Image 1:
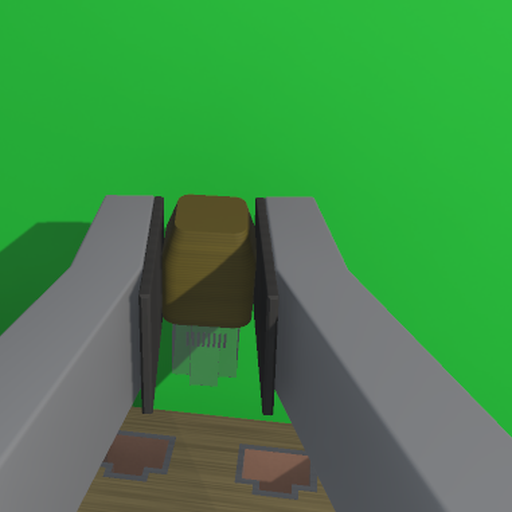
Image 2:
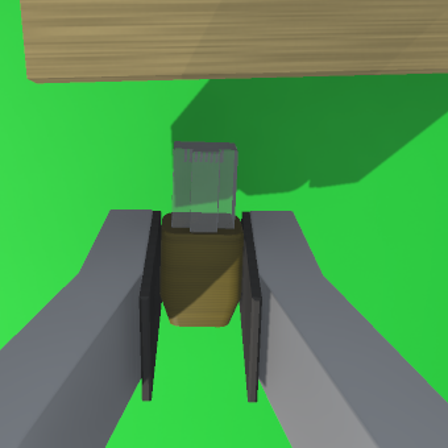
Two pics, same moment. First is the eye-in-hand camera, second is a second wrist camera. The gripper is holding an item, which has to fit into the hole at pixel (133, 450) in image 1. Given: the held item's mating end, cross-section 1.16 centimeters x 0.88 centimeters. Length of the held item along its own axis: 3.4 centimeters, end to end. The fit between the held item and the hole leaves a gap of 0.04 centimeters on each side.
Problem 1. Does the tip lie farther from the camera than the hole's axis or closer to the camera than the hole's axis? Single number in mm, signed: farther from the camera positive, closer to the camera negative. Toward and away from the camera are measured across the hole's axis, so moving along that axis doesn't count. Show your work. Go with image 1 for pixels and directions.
Image 1: tip at (204, 362), hole at (133, 450)
Image 2: tip at (205, 145), hole at (284, 49)
Let g be the gap along the axis, d the offset away from image 1's camera, and s the offset to the right in image 1
s ≈ 13.3 mm
In image 1 it looks 13.9 mm out along the axis: 0.74 g + 0.67 d - 0.04 s = 13.9
In image 2 it looks 18.1 mm out along the axis: 0.97 g - 0.26 d + 0.02 s = 18.1
Solving: g = 18.6 mm, d = 1.0 mm
=> 1.0

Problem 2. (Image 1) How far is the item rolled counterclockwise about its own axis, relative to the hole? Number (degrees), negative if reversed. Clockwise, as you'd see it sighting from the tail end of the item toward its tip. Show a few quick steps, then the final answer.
Across its tip, its midline runs from (173, 360) to (236, 364)
Matched to the hole, that would run from (173, 358) to (236, 366)
So it's rolled about 5° counterclockwise
=> 5

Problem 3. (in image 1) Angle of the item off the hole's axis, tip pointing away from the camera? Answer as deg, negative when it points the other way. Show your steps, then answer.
If it were straight, the item would be seen about 54° from end-on
It's seen about 43° from end-on
Its tail end leans 54 - 43 = 11° closer to the camera, so its tip points farther from the camera
=> 11
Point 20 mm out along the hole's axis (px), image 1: (131, 360)
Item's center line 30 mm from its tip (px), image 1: (210, 231)
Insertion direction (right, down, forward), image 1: [-0.01, 0.95, 0.30]
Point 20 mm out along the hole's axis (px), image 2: (277, 156)
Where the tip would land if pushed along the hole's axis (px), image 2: (206, 46)
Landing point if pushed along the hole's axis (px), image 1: (203, 445)
